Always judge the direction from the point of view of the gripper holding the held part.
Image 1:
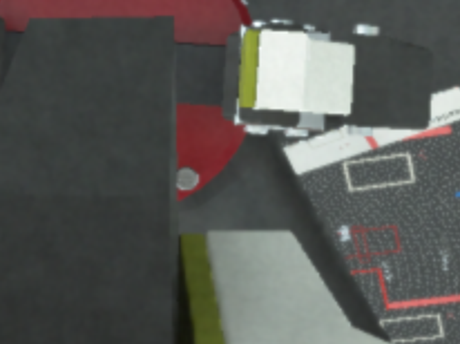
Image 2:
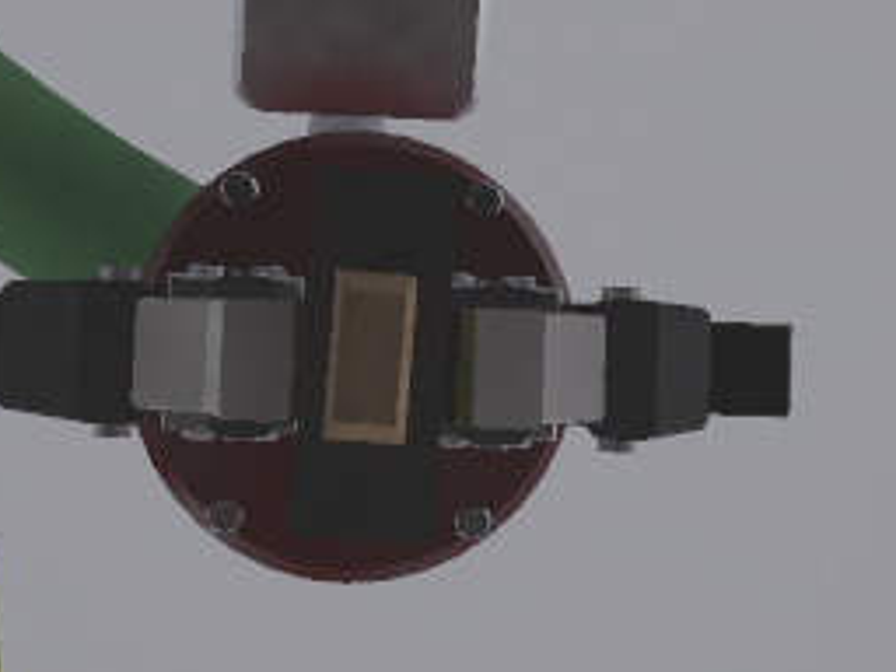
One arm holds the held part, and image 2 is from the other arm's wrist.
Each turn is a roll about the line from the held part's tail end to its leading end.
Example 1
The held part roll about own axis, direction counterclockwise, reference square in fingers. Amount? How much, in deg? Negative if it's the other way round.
2
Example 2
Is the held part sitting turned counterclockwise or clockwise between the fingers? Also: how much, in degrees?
Counterclockwise, 2 degrees
